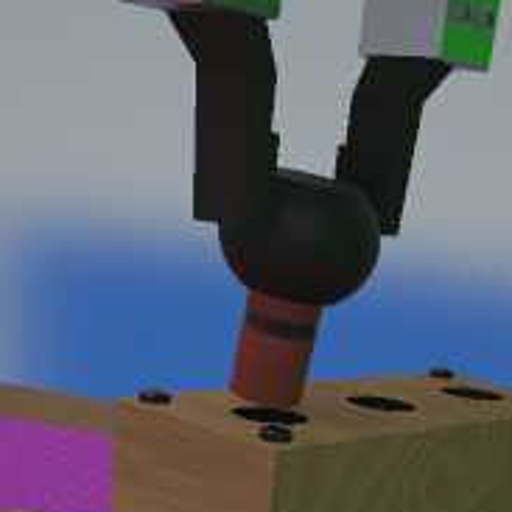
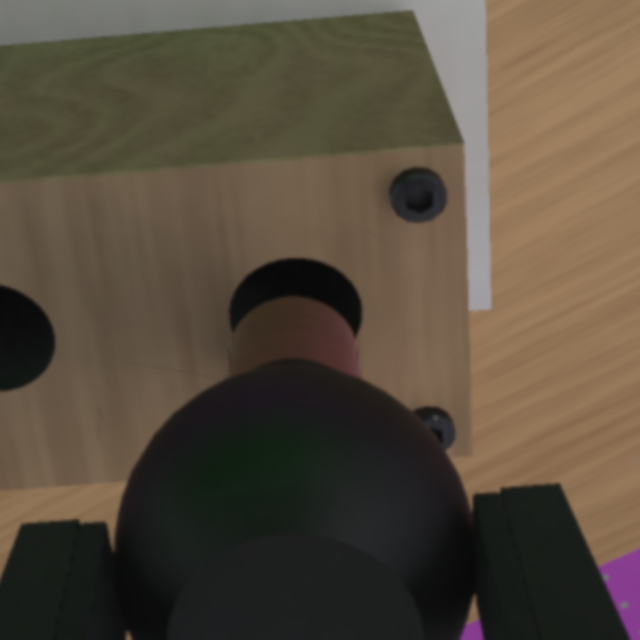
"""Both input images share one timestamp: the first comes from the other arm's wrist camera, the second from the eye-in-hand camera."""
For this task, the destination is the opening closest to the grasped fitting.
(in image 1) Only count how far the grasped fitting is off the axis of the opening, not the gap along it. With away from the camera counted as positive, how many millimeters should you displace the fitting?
-2.2 mm

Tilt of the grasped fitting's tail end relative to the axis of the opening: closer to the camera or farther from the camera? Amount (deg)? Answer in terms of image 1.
5° closer

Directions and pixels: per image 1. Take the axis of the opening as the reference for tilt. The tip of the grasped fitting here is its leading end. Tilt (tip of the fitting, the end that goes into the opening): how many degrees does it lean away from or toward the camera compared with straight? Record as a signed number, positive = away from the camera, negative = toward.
5°

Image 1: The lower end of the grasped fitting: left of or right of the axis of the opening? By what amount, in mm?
1.6 mm left

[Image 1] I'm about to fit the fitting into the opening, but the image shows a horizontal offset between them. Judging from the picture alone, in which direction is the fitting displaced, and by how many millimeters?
Left, 1.6 mm.

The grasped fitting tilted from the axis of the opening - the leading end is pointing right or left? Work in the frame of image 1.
Left

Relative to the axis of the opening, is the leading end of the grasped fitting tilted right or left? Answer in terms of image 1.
Left
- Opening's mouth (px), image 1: (270, 415)
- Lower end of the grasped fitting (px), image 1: (264, 395)
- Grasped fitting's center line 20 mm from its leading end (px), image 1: (286, 295)
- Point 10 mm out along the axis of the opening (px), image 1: (275, 364)
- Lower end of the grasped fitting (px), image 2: (293, 352)
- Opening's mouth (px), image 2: (295, 314)
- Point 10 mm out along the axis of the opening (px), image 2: (297, 372)
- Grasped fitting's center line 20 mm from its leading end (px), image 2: (294, 464)
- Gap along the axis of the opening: 3.4 mm
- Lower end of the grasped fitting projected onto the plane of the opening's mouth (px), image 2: (292, 333)
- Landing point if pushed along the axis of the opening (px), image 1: (262, 412)
